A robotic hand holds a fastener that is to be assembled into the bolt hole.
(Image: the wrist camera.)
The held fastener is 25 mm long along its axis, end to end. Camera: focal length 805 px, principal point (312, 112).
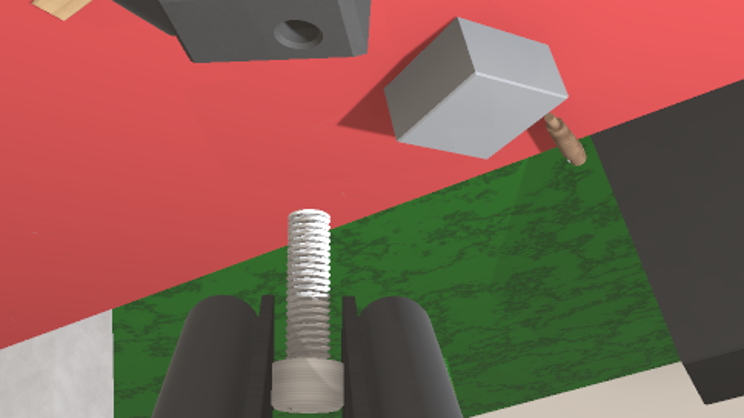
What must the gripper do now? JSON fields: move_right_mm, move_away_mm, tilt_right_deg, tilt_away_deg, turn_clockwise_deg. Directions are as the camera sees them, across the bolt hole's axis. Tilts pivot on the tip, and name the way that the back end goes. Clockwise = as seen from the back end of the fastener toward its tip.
{"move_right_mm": -4.5, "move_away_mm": -1.6, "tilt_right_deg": -5, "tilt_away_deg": -2, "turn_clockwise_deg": 0}
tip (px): (308, 216)
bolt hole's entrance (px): (298, 34)
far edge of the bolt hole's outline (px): (297, 46)
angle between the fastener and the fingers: 52 degrees
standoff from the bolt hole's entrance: 29 mm
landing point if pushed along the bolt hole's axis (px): (326, 44)
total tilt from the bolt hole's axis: 6 degrees
